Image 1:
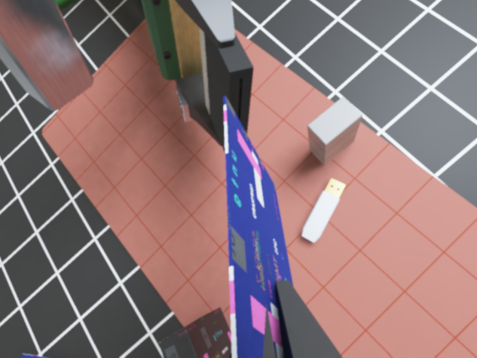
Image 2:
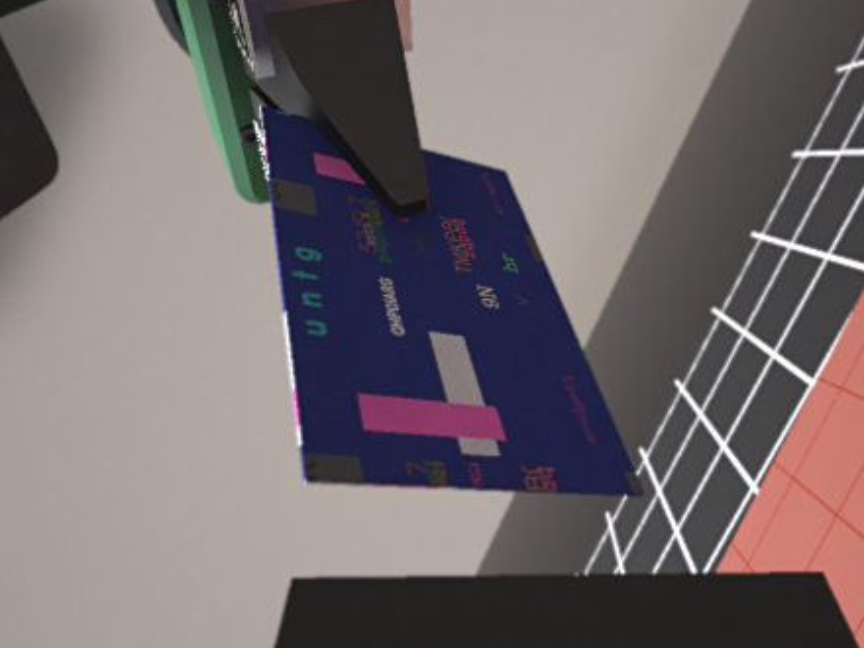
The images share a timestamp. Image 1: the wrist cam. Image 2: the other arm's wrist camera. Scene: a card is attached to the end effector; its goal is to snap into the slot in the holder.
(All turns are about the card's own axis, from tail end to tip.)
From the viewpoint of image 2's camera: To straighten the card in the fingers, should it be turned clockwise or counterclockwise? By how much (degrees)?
Counterclockwise, 23°
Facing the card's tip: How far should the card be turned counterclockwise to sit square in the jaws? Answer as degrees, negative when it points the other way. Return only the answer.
23
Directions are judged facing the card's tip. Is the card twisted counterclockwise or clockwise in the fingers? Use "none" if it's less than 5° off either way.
Clockwise
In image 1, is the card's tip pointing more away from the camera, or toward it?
Away
